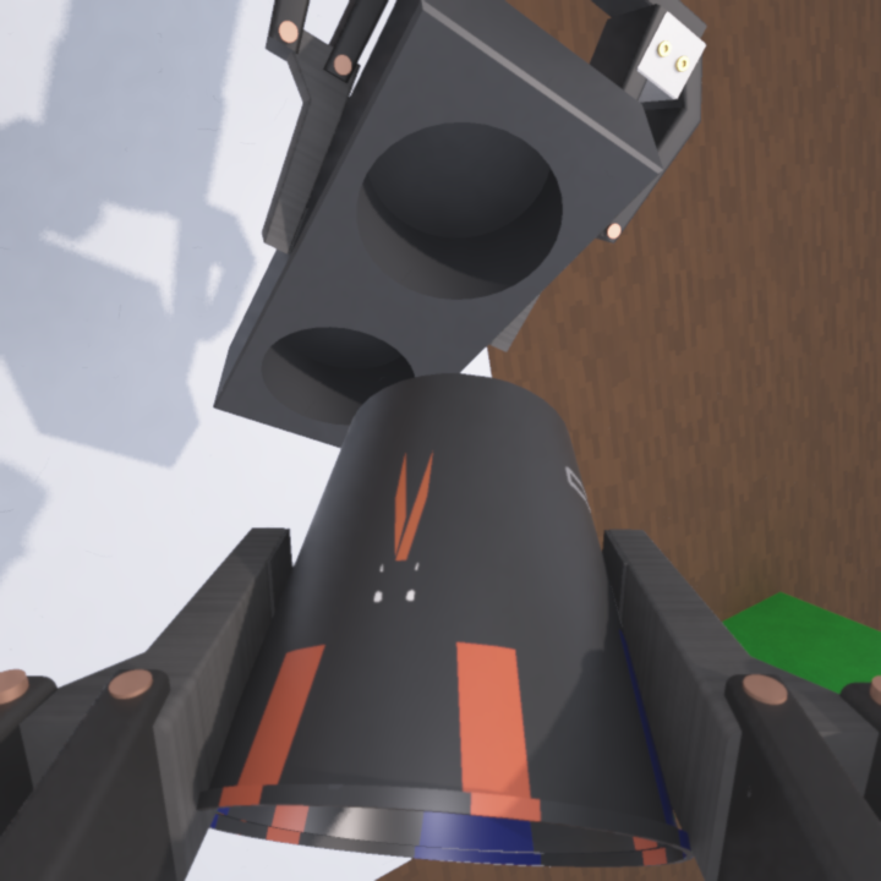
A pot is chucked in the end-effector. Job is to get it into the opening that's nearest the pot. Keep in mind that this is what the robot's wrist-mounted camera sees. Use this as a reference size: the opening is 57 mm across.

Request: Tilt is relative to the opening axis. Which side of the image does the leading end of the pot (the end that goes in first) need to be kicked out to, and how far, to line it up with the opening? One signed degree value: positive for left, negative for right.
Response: 3°
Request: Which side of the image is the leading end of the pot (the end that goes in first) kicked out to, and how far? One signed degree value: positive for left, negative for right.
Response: -3°
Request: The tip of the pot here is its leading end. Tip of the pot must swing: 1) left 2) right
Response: 1
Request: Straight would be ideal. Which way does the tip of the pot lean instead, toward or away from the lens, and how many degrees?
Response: Away from the lens, 4°
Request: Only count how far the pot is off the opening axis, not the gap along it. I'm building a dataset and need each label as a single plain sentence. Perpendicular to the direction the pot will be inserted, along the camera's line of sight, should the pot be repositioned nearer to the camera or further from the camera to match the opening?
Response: It should be repositioned nearer to the camera.
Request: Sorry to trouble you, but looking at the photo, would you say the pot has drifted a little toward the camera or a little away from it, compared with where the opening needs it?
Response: away
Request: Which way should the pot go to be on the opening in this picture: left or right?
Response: right
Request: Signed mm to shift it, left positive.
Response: -0.7 mm
